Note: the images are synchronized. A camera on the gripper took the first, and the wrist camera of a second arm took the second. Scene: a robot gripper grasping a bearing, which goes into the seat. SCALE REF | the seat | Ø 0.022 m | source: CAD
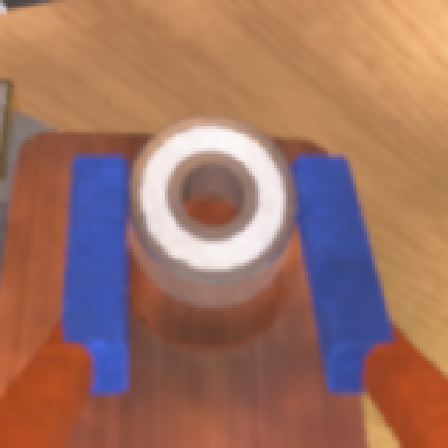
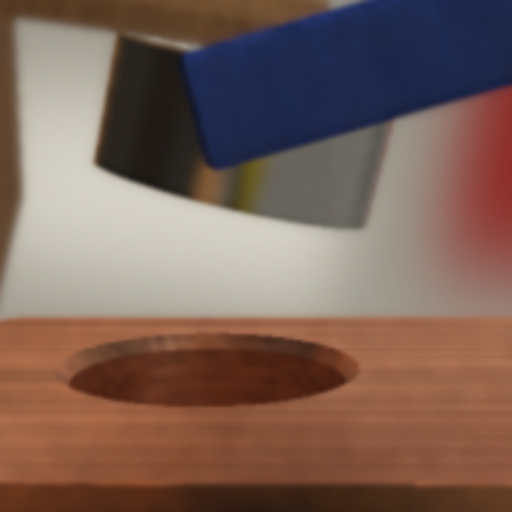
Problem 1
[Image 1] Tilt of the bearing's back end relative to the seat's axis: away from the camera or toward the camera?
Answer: Toward

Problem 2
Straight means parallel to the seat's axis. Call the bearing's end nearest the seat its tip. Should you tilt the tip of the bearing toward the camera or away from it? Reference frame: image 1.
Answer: toward

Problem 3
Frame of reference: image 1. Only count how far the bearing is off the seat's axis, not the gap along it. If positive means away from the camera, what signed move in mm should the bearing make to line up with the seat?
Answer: +2 mm
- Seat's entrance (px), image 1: (204, 265)
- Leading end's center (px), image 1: (209, 221)
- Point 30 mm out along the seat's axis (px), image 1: (214, 130)
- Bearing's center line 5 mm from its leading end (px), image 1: (211, 207)
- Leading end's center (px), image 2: (230, 192)
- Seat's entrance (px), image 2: (207, 365)
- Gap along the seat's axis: 13 mm
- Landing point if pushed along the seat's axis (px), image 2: (232, 365)
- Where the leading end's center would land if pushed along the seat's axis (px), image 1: (205, 278)
